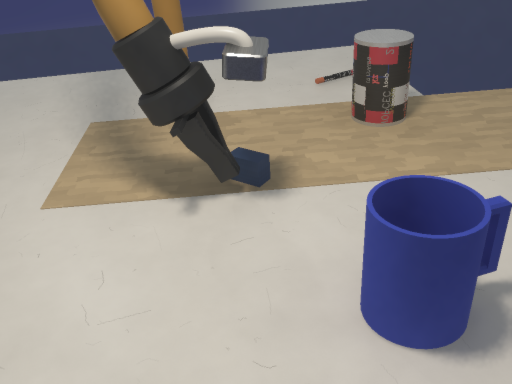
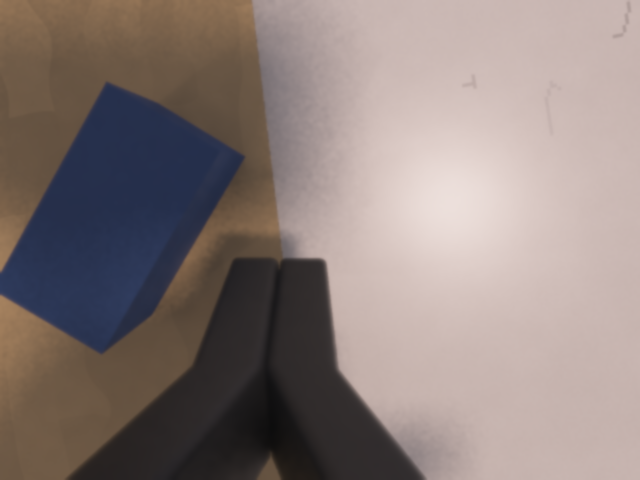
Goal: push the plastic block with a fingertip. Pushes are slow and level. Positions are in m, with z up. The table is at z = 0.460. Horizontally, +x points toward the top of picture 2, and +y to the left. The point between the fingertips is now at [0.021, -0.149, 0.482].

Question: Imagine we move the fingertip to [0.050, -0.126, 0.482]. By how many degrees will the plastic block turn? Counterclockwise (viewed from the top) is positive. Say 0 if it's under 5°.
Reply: 29

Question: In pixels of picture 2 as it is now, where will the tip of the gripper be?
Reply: [157, 150]
